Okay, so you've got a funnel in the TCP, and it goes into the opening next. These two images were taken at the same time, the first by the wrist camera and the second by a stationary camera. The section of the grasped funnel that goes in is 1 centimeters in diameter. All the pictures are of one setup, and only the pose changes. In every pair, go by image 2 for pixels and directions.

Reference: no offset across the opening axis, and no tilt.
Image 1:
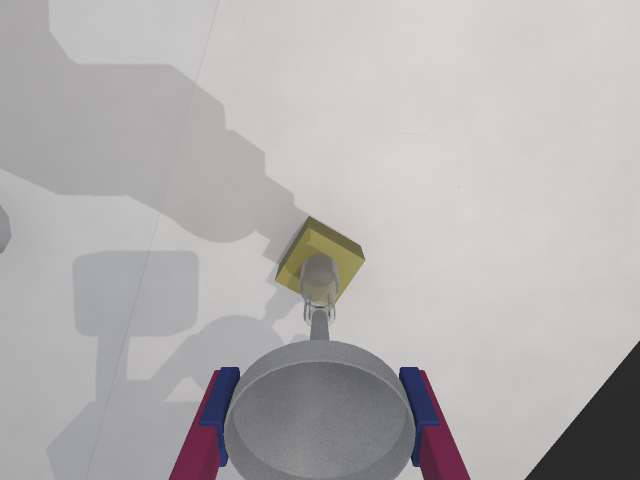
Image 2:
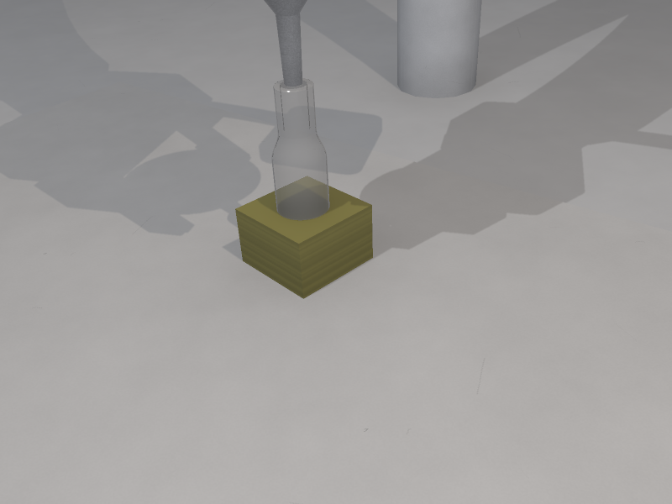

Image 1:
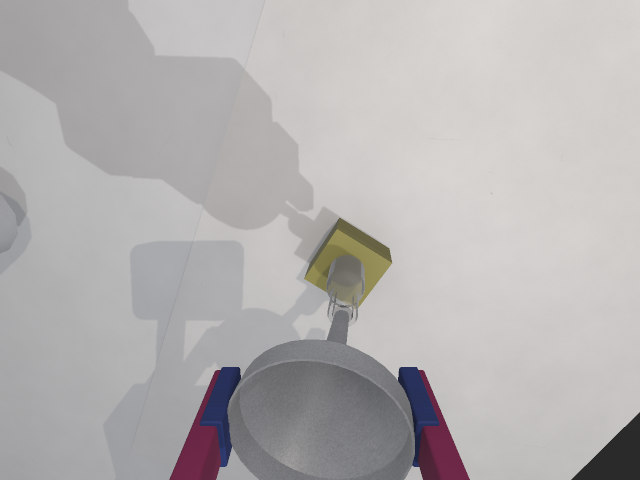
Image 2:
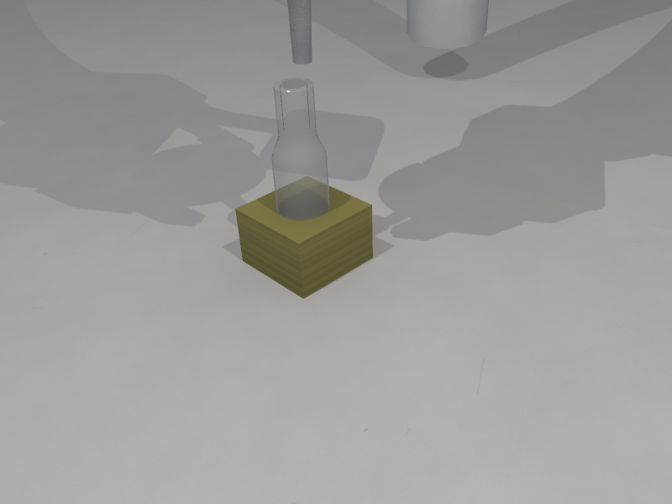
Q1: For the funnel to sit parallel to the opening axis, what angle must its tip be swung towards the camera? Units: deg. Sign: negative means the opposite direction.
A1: -3
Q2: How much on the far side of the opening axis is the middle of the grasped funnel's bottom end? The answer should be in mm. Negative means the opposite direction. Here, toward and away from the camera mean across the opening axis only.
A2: -1.6
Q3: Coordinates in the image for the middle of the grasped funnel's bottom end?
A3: x=302, y=61
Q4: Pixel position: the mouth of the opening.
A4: x=293, y=84

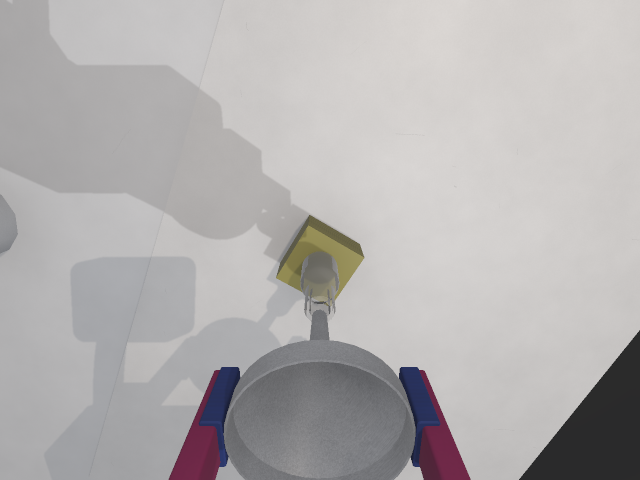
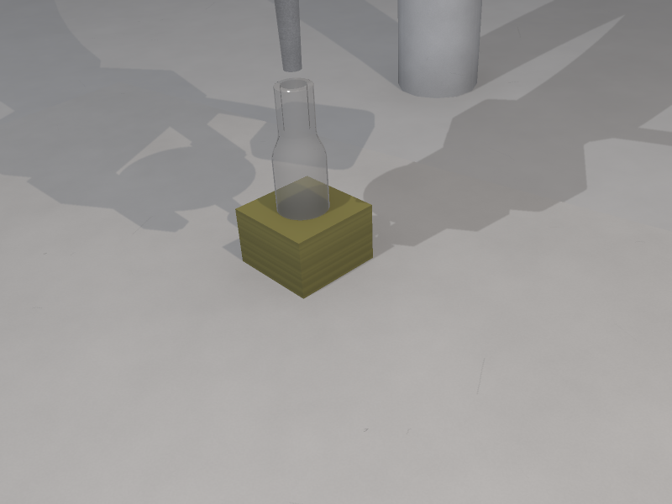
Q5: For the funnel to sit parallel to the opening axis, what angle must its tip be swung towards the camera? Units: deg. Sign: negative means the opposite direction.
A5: 0
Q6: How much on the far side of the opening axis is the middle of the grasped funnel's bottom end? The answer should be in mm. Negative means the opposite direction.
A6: 0.1
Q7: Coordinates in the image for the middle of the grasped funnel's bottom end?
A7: x=292, y=69
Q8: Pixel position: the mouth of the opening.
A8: x=293, y=84
